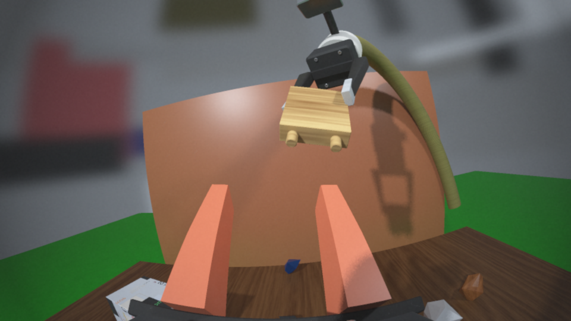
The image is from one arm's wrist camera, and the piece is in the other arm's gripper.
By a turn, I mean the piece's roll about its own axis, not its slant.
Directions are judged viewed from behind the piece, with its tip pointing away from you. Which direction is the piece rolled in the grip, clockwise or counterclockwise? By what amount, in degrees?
28.2° counterclockwise
